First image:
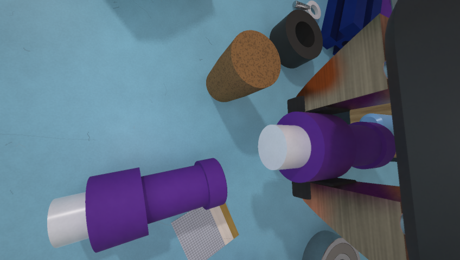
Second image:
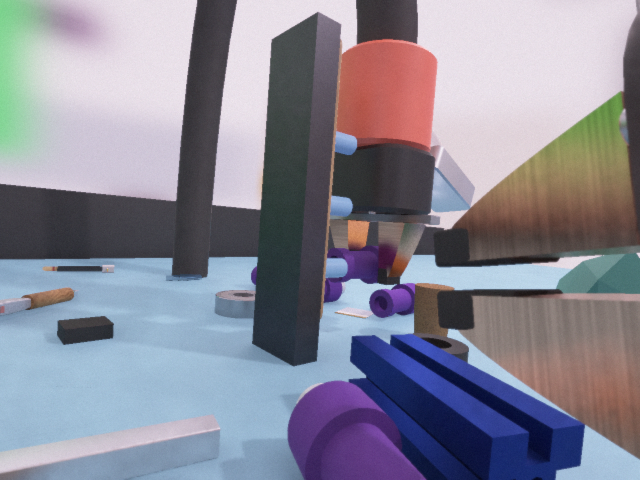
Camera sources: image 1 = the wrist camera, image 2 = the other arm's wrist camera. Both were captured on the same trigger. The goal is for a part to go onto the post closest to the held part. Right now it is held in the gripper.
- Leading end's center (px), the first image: [369, 145]
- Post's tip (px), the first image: [368, 124]
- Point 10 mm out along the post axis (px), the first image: [357, 123]
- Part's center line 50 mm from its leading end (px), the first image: [298, 146]
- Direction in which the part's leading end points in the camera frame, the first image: [0.90, 0.02, 0.44]
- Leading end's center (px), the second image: [333, 265]
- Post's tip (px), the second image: [343, 267]
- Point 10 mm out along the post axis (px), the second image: [353, 267]
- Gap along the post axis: 1.5 mm
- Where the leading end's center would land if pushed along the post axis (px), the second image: [332, 265]
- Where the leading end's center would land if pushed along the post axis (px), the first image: [371, 144]
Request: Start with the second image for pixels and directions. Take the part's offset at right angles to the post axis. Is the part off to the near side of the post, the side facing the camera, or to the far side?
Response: far
